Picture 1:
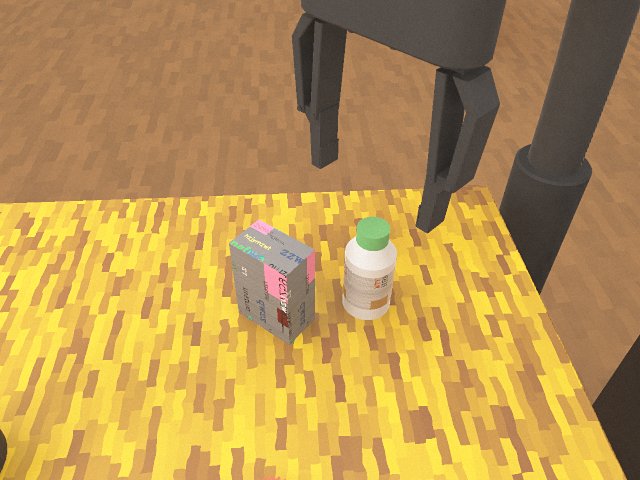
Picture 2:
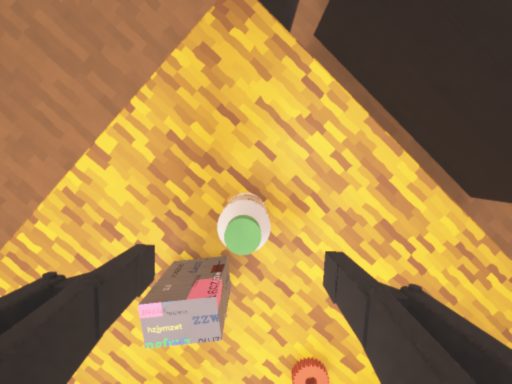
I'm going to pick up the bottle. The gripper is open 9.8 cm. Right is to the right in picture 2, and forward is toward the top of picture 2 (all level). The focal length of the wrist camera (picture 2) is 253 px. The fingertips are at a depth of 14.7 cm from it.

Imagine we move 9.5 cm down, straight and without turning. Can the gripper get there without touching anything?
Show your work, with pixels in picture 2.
Path of the gripper's tip: [239, 265] to [244, 225]
Height above the table: 13.7 cm to 4.2 cm
Nothing is in the way.
Answer: Yes.

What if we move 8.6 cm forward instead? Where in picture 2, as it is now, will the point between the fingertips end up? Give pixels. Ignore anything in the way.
[238, 113]

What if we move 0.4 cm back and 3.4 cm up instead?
[236, 303]

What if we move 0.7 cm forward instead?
[239, 254]
